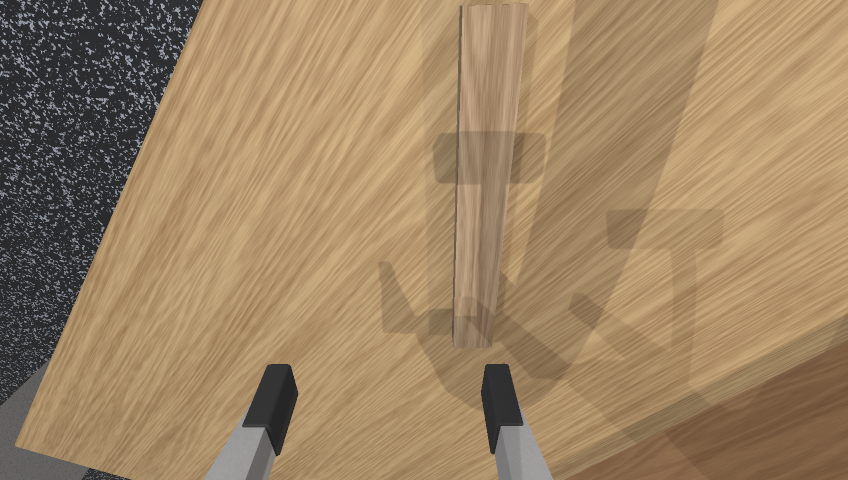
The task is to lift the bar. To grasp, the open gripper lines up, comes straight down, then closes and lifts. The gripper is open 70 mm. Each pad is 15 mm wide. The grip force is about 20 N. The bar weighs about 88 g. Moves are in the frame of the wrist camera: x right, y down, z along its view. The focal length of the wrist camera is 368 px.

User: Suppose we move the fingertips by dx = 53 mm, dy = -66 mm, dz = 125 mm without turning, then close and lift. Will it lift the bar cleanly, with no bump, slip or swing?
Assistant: Yes.
